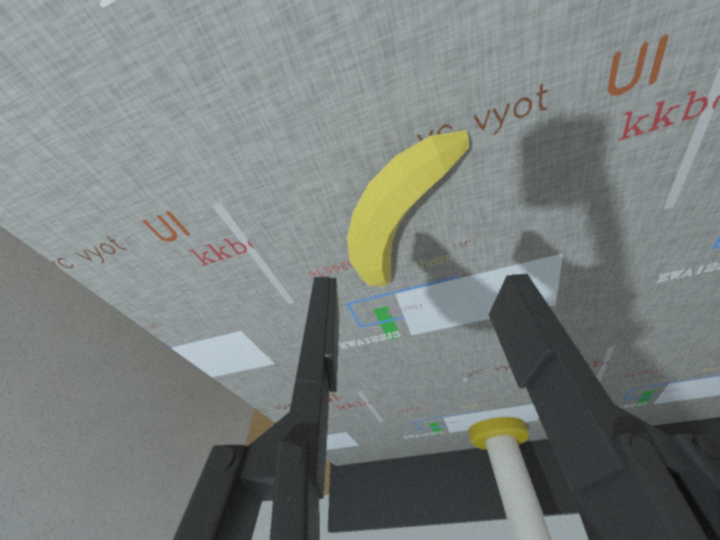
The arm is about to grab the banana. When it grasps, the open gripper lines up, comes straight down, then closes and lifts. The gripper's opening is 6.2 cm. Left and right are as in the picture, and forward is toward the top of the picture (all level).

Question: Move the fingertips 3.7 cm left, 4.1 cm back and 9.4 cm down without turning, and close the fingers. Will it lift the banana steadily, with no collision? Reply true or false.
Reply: false

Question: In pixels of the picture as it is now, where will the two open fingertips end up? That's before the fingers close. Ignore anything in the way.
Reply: (292, 237) and (380, 236)
